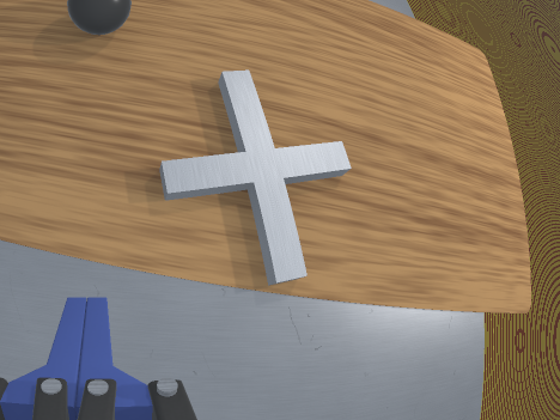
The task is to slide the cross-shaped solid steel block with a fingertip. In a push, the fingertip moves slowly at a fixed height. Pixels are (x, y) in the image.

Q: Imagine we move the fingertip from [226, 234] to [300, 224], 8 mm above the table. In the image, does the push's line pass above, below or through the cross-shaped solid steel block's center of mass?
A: Below it

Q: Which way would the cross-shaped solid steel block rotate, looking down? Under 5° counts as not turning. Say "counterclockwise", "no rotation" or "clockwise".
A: counterclockwise
